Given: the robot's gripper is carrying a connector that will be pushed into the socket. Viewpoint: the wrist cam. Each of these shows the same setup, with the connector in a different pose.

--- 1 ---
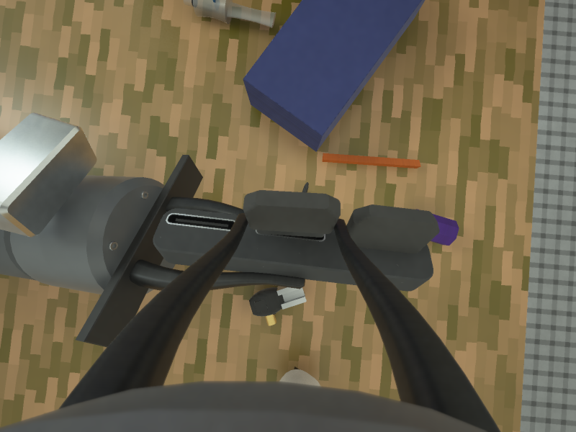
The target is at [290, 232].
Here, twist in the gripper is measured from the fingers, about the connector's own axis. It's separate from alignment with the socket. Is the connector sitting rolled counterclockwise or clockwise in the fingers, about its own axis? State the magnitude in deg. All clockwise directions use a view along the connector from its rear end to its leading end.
0.0°
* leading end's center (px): [290, 231]

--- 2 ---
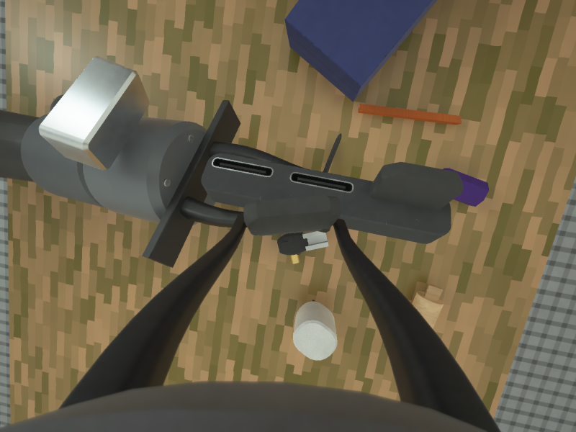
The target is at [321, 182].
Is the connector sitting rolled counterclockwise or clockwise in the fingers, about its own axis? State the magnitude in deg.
9.1° counterclockwise
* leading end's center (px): [289, 228]

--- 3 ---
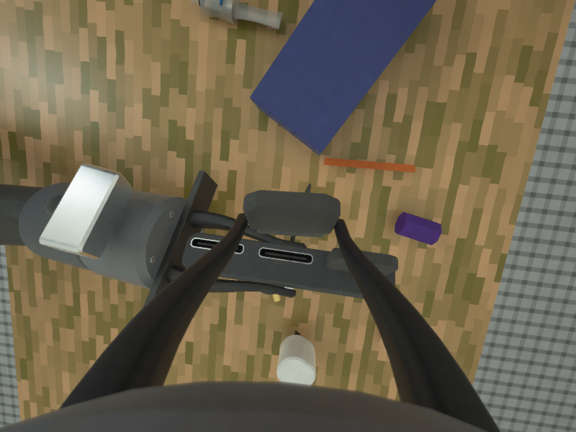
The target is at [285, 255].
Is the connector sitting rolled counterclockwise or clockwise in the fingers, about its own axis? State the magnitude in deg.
0.0°
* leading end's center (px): [290, 231]

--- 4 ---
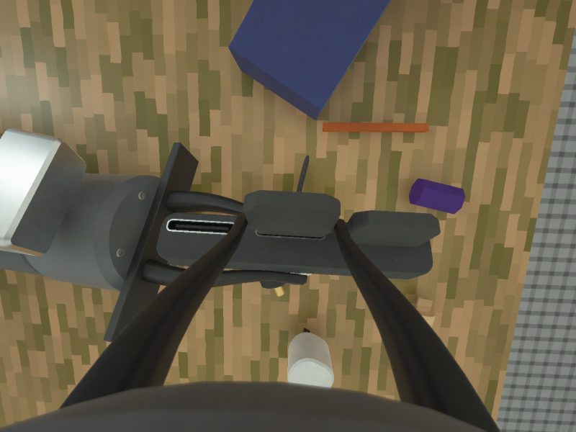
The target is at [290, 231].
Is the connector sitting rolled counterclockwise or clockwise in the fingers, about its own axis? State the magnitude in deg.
0.0°
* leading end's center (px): [290, 231]

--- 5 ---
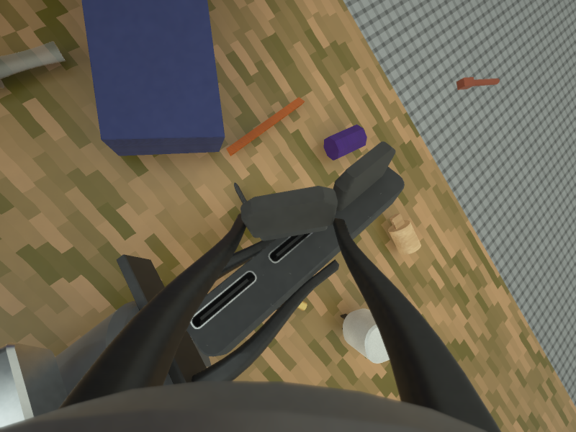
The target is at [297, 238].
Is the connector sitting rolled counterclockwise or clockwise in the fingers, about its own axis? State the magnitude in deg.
12.1° counterclockwise
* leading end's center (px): [293, 231]

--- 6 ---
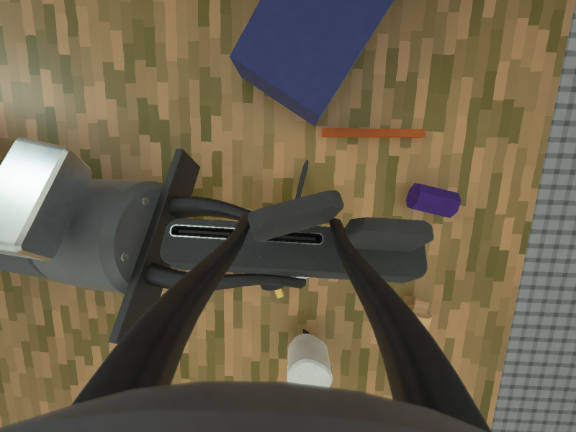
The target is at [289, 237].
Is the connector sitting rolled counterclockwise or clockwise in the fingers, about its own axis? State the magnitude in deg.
20.0° counterclockwise
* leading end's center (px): [290, 228]
